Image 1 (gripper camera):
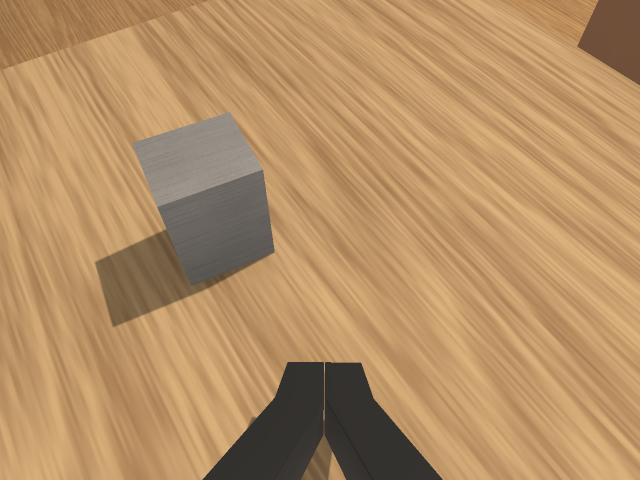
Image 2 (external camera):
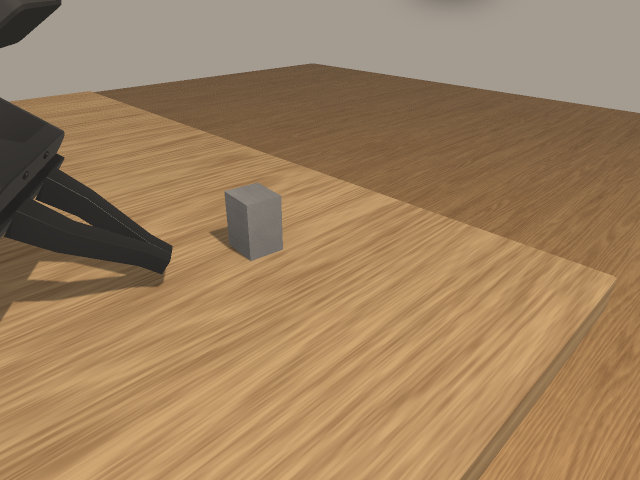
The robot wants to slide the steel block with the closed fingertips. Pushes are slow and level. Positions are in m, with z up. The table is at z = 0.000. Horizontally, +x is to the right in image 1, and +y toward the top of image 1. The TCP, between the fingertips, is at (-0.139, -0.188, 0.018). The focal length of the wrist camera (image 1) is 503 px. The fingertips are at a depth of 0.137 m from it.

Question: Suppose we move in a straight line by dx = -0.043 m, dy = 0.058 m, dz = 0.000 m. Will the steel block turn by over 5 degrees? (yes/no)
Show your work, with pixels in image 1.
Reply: The push goes from (324, 379) to (197, 213).
In image 1, it goes mostly up.
The center of mass is at (209, 202). Projected to the push's height, it's at (211, 210).
The push's line passes left of the center of mass.
Pushing up, left of the center of mass, turns it clockwise.
Answer: yes
